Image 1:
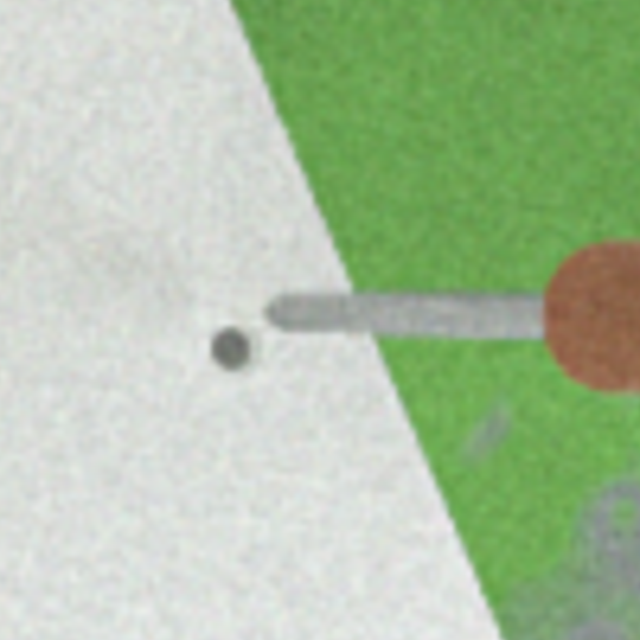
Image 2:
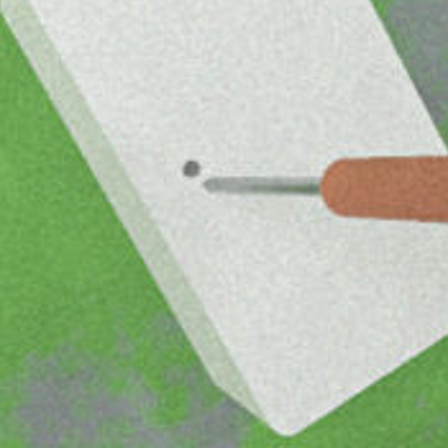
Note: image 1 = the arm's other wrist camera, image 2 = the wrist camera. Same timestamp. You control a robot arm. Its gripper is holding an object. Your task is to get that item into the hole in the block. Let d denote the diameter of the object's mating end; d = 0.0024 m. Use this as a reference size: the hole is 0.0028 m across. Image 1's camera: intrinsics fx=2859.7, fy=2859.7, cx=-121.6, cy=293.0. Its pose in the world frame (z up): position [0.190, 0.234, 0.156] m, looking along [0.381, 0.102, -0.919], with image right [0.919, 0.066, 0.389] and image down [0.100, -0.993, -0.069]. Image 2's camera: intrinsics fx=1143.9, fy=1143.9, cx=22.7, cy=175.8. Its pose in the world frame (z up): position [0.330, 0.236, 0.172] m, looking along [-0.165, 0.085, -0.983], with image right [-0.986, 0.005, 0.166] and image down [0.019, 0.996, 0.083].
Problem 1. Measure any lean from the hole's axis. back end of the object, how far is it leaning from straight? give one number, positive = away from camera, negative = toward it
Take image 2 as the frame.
+5°
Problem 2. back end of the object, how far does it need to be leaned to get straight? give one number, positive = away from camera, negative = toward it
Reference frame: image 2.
-5°
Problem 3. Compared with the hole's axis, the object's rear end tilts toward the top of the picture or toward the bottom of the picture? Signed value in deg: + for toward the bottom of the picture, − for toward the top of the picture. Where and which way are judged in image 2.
-6
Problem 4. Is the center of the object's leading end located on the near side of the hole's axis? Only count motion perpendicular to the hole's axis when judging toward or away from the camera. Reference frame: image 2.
No
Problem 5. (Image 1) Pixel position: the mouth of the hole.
(235, 348)
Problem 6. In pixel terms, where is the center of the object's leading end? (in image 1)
(262, 311)
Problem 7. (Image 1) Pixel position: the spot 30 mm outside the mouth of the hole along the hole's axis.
(532, 318)
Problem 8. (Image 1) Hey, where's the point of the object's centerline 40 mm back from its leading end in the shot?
(613, 316)
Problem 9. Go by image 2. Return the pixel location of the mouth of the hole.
(193, 169)
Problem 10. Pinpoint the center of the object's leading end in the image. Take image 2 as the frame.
(201, 185)
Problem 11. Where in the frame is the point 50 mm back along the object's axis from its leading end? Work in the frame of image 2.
(399, 188)
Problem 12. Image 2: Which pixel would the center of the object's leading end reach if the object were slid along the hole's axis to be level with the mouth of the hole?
(194, 183)
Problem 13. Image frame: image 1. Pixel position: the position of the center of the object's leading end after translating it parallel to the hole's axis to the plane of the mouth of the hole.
(233, 314)
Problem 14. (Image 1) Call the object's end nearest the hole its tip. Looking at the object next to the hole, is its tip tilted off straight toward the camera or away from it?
Its tip is tilted off away from the camera.
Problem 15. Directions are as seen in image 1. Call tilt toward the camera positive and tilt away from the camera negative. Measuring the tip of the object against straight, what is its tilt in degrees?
-7°
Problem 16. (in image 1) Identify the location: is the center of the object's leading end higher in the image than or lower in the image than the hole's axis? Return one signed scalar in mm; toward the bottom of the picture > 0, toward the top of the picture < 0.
-2.1
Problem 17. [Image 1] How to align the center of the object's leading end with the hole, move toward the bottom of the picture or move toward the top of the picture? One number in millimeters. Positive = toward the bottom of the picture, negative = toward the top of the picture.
2.1
